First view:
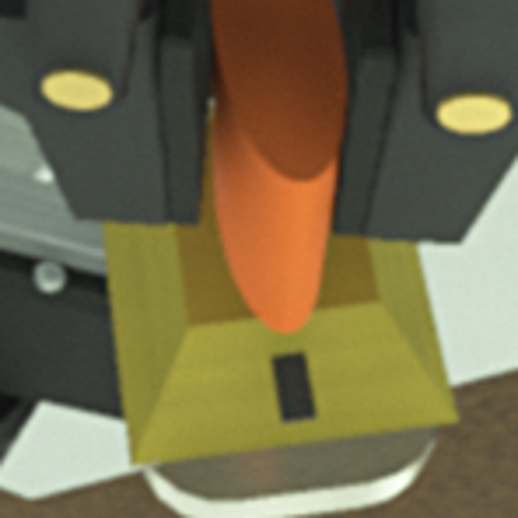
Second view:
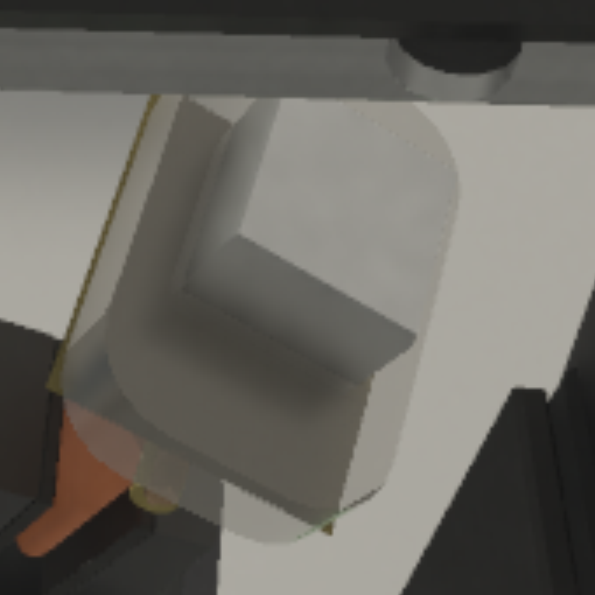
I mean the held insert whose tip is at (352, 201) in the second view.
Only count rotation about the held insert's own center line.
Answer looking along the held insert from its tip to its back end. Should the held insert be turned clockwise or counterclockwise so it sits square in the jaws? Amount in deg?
12.5° counterclockwise
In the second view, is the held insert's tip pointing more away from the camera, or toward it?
Toward
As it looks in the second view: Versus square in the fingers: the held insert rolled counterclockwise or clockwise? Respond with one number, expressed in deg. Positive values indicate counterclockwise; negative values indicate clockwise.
-12.5
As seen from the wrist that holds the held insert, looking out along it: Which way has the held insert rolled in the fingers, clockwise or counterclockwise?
Counterclockwise
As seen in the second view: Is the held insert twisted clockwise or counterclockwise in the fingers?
Clockwise
